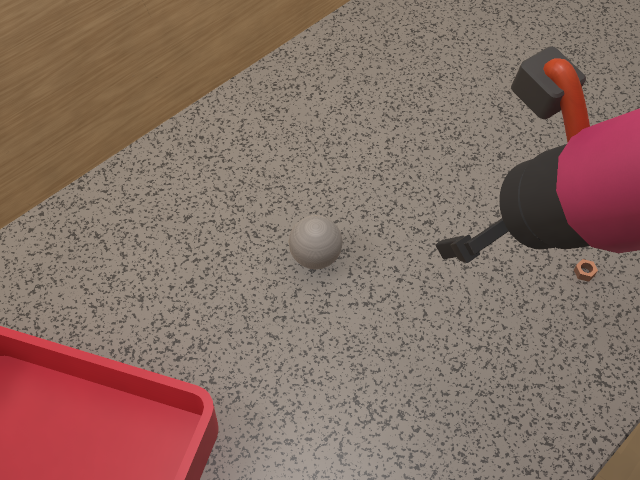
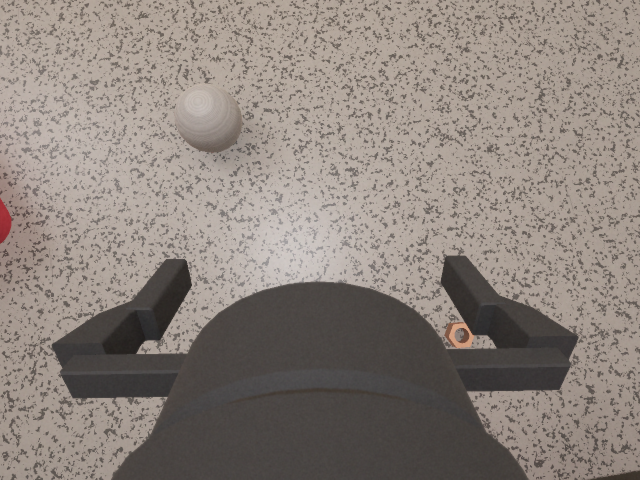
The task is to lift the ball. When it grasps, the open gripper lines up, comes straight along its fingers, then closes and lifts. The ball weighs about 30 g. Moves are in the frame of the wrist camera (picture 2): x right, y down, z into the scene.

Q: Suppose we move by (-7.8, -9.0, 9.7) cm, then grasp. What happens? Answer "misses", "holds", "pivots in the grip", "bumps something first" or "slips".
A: slips

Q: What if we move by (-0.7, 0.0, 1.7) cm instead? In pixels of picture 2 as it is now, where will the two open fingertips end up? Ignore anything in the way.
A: (189, 268) and (411, 265)

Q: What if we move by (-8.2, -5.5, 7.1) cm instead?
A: (96, 165) and (256, 164)
